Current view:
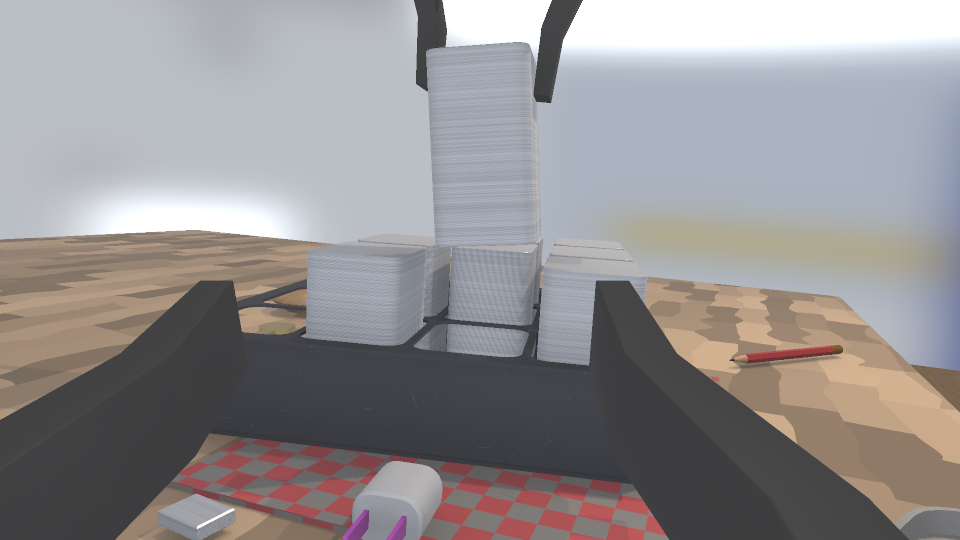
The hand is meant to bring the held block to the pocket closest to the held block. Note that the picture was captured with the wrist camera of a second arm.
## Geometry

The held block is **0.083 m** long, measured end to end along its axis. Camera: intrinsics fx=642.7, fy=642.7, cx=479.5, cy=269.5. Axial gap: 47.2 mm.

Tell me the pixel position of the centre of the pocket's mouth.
[475, 337]
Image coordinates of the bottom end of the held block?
[491, 240]
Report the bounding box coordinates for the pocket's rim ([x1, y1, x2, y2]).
[407, 319, 531, 358]
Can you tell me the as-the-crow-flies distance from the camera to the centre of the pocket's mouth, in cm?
31.2 cm
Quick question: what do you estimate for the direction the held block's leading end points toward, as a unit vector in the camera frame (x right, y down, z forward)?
[0.04, 0.99, 0.12]
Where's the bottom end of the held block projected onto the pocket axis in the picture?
[480, 239]
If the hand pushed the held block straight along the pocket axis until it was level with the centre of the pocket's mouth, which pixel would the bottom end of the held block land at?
[485, 338]
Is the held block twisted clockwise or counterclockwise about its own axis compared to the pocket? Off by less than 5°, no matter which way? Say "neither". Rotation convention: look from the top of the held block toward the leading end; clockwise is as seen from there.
neither
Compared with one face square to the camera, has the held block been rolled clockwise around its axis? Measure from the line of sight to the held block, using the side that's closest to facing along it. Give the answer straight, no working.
Yes
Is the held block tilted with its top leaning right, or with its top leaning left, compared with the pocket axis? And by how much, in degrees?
6° left
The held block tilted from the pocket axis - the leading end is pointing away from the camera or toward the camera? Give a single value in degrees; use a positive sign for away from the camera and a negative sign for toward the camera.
0
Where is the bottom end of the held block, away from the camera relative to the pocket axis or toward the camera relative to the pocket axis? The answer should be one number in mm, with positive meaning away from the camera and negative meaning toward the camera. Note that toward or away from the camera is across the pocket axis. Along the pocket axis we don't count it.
-0.6
